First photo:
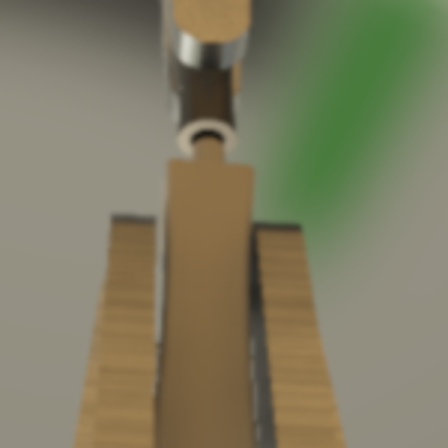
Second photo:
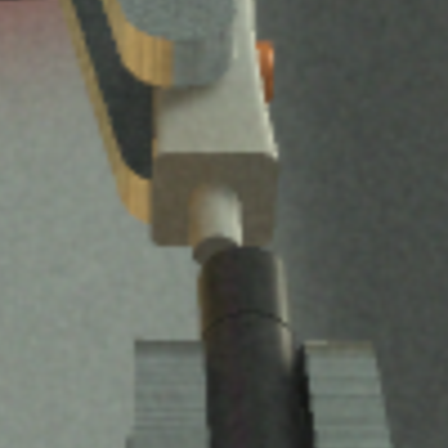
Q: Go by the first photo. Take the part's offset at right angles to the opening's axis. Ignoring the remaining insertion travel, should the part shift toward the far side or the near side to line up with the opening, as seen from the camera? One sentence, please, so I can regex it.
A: It should shift toward the far side.
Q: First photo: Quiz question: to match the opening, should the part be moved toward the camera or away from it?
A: Away from it
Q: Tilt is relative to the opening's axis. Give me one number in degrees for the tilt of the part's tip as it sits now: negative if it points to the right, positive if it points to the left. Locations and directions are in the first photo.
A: -3°
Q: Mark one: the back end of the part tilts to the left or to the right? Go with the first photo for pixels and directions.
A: left
